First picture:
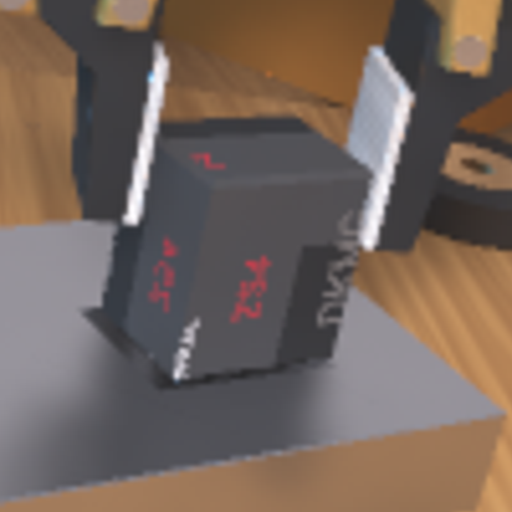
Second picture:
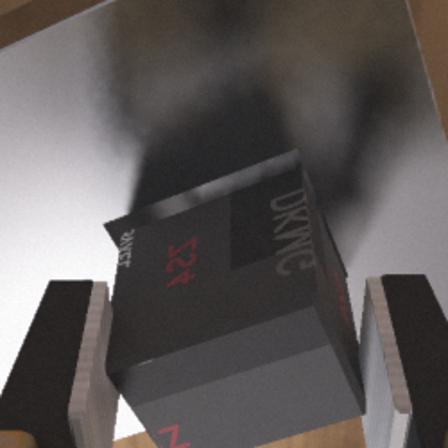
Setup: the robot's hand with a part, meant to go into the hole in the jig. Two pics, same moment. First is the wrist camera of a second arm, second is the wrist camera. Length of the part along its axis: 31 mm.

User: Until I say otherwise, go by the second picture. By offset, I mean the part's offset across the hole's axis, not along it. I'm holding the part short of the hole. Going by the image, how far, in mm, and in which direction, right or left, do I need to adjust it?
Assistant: 1.2 mm, left
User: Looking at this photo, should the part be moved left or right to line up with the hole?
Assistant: It should be moved left.
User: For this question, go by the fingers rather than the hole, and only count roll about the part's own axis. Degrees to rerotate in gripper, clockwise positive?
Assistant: +22°
